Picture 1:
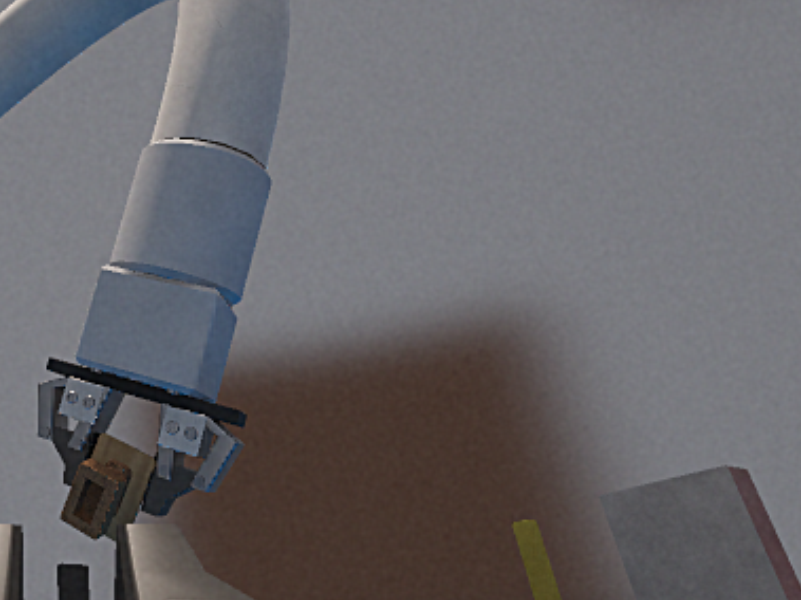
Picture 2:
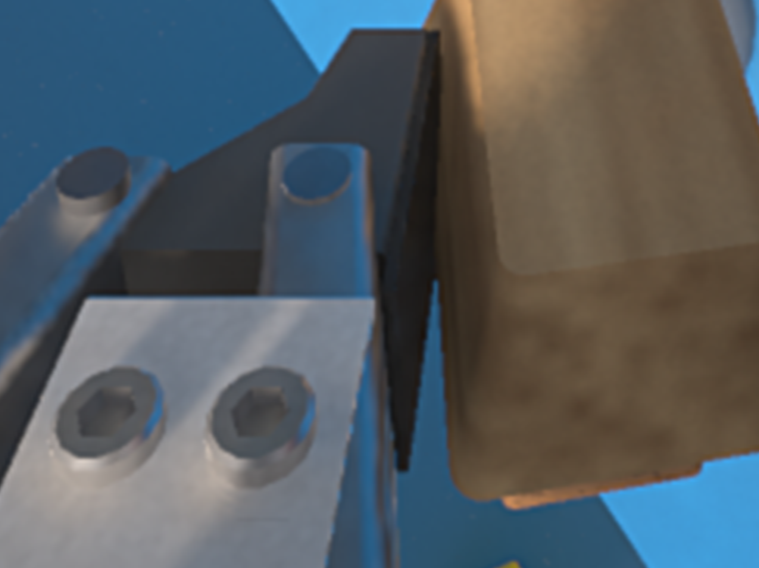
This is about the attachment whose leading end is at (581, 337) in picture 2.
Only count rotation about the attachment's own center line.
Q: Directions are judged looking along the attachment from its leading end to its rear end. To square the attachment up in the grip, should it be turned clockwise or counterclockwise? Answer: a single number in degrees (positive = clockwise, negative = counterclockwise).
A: -10

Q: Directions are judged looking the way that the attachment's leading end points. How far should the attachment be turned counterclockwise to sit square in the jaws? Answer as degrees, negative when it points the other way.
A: -10

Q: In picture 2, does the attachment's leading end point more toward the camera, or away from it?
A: away
